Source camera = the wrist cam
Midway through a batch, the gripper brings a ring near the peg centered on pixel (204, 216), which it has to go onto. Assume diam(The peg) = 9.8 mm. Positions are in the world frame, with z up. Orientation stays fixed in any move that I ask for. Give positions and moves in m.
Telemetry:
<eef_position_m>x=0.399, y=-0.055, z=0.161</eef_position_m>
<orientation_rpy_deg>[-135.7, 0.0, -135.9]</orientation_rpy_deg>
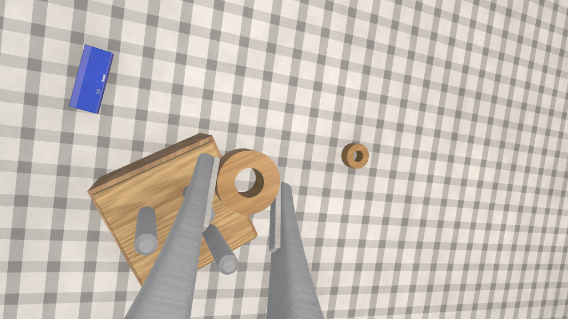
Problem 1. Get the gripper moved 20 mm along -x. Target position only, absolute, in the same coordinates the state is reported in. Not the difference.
x=0.379, y=-0.055, z=0.161
